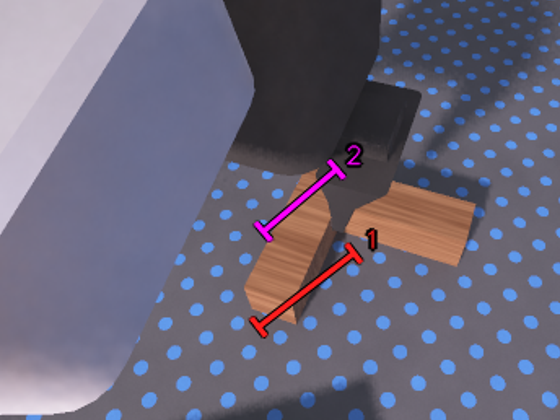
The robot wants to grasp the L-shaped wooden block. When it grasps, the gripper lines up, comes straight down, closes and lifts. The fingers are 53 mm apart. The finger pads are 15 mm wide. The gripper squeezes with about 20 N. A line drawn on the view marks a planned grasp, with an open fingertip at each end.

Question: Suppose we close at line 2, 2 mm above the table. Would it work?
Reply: No
